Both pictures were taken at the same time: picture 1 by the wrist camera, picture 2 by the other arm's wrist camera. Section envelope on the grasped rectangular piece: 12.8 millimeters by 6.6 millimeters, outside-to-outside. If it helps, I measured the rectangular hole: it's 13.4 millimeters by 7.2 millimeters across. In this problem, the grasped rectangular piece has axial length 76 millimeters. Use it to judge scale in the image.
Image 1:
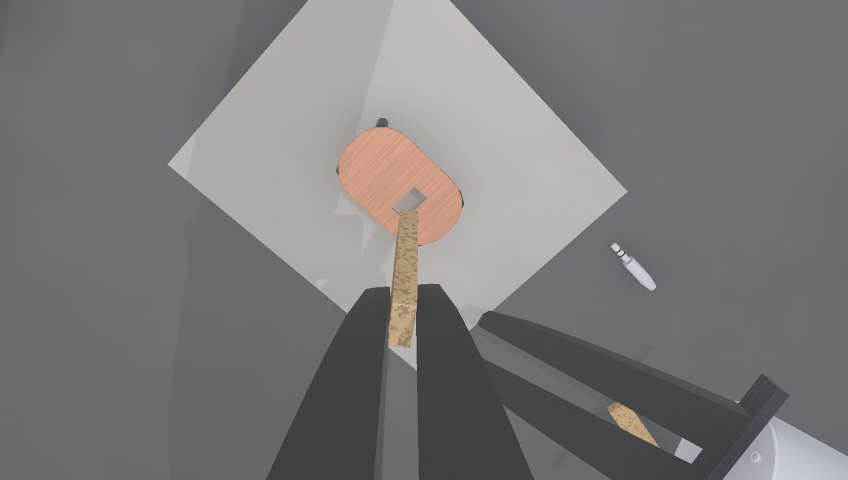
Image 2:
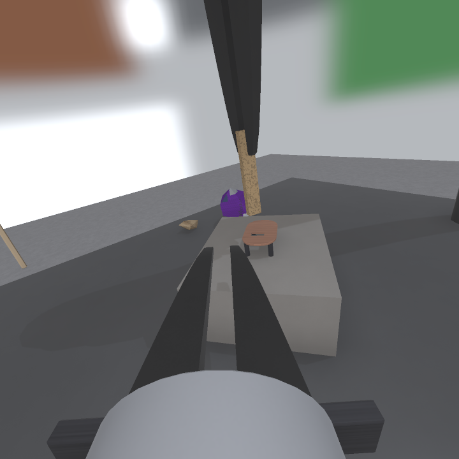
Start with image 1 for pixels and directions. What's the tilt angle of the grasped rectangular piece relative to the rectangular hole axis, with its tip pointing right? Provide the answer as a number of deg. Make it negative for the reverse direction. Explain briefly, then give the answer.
Tip at [407, 225]
50 mm back along its center line: [403, 283]
If it were straight, that would be at [406, 281]
The difference has a component of 3.0 px left
At about 3.28 px/mm, that's 3.0 / 3.28 = 0.9 mm
Its rear end leans asin(0.9 / 50) = 1° that way, so its tip points right
Answer: 1
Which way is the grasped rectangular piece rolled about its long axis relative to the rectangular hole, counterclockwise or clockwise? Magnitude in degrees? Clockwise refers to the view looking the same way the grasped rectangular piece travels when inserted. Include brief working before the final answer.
Across its tip, its midline runs from [398, 224] to [415, 226]
Matched to the rectangular hole, that would run from [401, 219] to [413, 231]
So it's rolled about 36° counterclockwise
Answer: Counterclockwise, 36°
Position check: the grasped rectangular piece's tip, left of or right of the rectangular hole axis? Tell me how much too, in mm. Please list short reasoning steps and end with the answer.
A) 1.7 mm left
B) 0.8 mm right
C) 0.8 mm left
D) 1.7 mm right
Tip at [407, 225], rectangular hole at [409, 203]
Gap along the axis ≈ 23.0 mm
Pushed straight in, it lands at [407, 206]
Its miss has a component of 2.0 px left
Scale that way ≈ 2.41 px/mm
Offset = 2.0 / 2.41 = 0.8 mm
Answer: C
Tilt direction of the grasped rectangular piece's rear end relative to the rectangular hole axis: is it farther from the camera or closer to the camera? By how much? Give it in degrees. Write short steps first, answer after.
If it were straight, the grasped rectangular piece would be seen about 20° from end-on
It's seen about 21° from end-on
Its rear end leans 21 - 20 = 1° farther from the camera, so its tip points closer to the camera
Answer: Farther, 1°
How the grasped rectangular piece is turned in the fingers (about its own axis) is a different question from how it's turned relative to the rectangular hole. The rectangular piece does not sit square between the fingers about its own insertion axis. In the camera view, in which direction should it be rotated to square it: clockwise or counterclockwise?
Counterclockwise
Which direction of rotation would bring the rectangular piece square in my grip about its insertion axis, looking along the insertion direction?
Counterclockwise
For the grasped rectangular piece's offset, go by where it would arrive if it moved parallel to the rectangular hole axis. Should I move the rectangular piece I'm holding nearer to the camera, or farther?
I should move it nearer.
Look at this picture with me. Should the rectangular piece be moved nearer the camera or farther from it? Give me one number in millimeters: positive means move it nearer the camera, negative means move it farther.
+1.5 mm
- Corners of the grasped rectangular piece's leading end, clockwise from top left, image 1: [401, 208], [418, 211], [413, 242], [396, 239]
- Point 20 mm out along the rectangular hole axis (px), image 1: [409, 219]
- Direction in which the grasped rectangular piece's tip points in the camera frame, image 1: [0.00, -0.37, 0.93]
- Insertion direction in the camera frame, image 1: [-0.02, -0.36, 0.93]
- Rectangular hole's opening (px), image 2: [257, 234]
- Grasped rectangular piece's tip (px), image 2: [254, 213]
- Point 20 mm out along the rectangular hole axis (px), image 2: [255, 216]
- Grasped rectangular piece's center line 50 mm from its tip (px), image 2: [247, 161]
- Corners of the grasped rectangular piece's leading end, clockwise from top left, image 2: [246, 214], [258, 210], [261, 212], [249, 216]
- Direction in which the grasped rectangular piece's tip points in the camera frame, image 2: [0.16, 0.89, 0.42]
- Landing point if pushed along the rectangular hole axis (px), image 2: [256, 234]
